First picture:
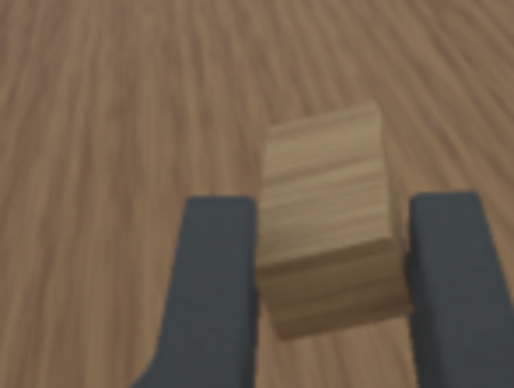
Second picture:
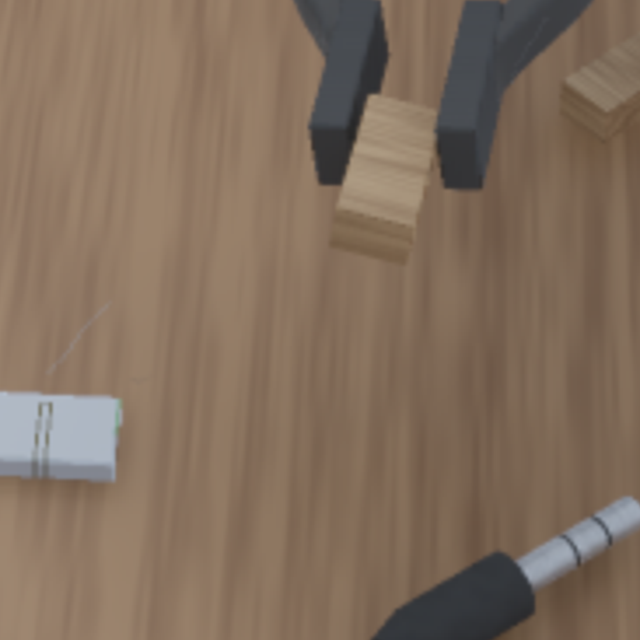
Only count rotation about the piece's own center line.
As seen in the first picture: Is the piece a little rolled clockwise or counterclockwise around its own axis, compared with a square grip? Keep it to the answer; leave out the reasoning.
Counterclockwise

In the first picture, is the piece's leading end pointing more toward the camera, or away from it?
Away

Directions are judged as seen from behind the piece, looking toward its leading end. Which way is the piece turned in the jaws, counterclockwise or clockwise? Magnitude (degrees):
Counterclockwise, 15 deg
